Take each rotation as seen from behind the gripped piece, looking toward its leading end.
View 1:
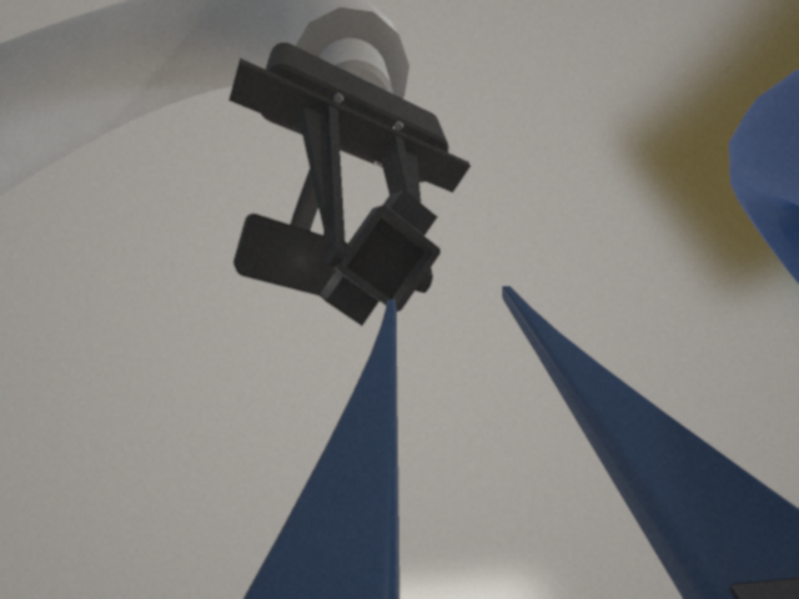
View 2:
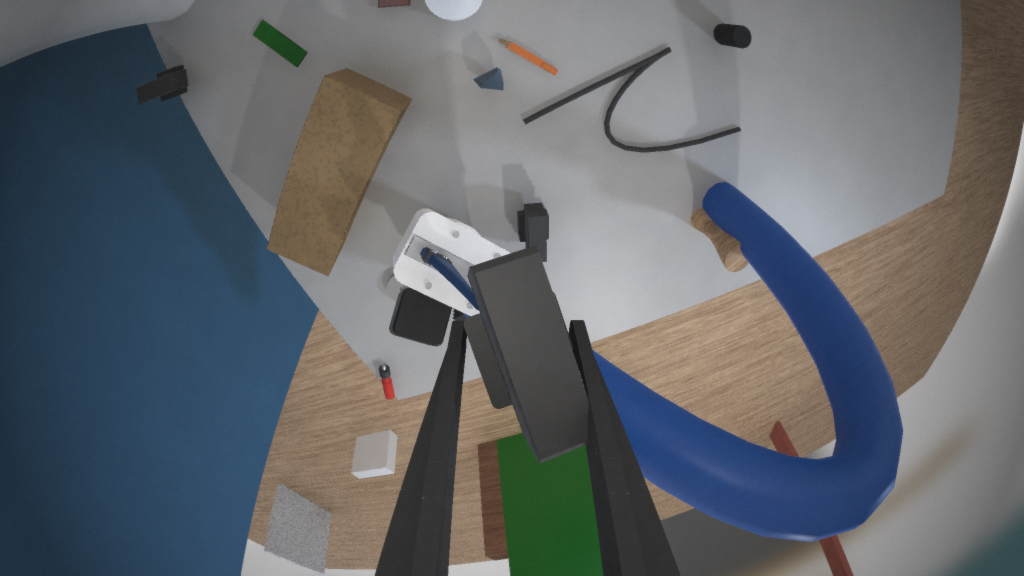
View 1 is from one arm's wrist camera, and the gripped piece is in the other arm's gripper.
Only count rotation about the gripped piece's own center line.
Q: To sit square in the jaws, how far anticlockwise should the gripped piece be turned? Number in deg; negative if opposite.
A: -19
